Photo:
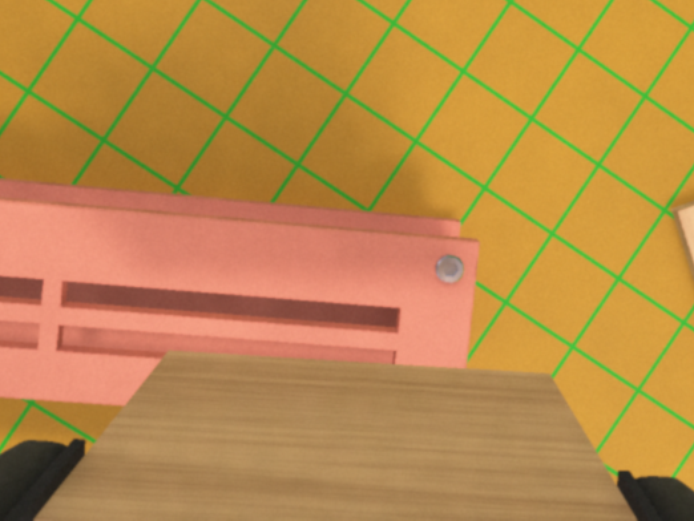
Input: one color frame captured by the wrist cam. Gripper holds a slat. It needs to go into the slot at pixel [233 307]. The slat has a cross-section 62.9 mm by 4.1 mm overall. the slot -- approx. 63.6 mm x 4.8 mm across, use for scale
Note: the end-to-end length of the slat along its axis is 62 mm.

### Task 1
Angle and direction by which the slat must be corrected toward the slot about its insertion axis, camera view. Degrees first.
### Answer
2° clockwise
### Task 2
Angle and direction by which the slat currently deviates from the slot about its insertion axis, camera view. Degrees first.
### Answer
2° counterclockwise
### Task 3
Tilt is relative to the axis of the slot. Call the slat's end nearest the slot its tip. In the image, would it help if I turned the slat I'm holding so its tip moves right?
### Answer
No
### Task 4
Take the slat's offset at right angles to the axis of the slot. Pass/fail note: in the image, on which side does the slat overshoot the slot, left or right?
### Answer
Right
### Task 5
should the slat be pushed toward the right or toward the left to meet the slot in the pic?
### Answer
toward the left
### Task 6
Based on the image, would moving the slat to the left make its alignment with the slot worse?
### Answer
No
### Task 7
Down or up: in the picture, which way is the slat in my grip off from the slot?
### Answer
down
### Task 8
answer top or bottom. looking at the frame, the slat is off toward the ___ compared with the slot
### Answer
bottom
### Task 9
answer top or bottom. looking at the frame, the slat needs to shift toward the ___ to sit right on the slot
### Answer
top
